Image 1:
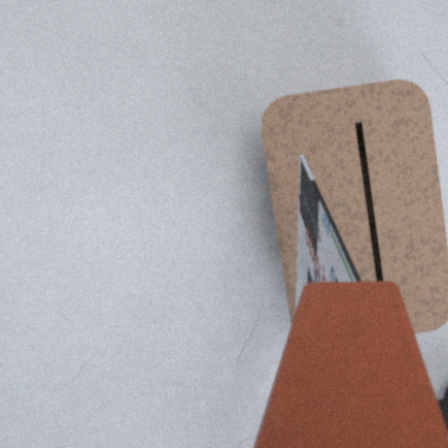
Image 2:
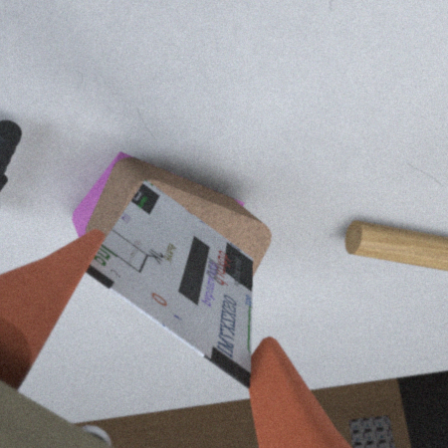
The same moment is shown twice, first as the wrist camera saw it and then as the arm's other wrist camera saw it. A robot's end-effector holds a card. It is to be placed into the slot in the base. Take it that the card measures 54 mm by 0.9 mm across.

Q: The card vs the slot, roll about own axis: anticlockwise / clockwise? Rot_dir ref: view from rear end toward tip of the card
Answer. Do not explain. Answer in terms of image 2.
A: clockwise
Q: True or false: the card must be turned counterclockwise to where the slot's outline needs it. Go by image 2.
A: True
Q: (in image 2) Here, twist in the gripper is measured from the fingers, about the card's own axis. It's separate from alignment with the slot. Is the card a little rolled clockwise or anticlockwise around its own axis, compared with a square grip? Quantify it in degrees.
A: clockwise, 4°
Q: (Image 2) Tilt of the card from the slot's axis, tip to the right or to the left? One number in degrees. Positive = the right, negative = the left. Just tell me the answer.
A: 24
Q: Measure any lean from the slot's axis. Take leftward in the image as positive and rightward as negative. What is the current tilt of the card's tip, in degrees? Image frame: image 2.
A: -24°
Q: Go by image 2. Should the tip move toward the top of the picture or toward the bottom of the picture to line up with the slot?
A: down
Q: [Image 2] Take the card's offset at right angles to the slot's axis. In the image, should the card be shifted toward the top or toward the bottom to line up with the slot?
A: Toward the bottom
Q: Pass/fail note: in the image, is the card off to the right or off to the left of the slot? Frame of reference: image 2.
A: Off to the right
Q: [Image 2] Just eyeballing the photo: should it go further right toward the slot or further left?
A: It should go further left.
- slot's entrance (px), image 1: [372, 222]
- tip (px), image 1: [298, 256]
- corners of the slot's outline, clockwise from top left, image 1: [355, 124], [362, 123], [388, 317], [381, 318]
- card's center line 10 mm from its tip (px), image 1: [303, 274]
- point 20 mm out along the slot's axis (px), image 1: [373, 226]
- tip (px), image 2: [199, 219]
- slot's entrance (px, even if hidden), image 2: [180, 256]
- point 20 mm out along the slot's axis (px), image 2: [195, 275]
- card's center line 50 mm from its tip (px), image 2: [184, 272]
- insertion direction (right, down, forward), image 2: [-0.27, -0.32, 0.91]
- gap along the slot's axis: 12 mm
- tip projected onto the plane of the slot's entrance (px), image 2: [189, 210]
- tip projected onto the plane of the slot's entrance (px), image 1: [303, 252]
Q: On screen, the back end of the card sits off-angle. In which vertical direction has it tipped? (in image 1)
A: Down
